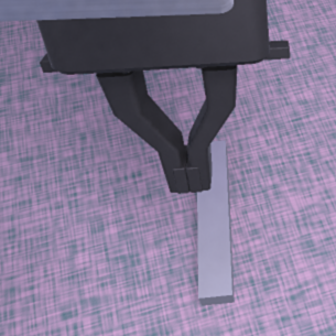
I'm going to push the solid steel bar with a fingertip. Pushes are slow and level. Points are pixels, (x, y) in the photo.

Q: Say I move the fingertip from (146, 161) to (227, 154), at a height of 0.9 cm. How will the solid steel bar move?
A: It slides, and turns clockwise by about 25° (seen from above).
